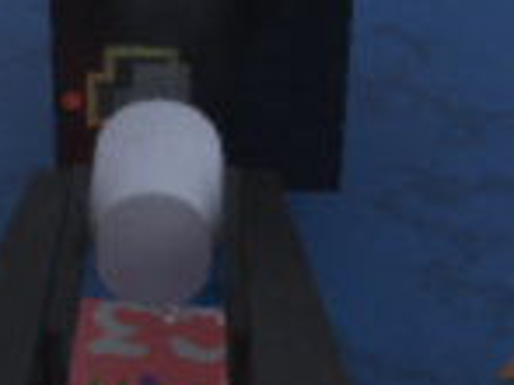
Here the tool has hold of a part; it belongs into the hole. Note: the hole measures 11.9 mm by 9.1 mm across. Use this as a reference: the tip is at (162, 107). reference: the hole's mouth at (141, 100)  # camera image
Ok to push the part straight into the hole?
Not yet. Move the part 3 mm to the left. Then push it straight in.
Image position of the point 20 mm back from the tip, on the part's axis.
(157, 185)
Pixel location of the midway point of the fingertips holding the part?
(156, 200)
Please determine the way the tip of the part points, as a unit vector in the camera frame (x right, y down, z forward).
[-0.01, -0.44, 0.90]
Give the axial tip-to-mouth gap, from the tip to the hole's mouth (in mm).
1 mm
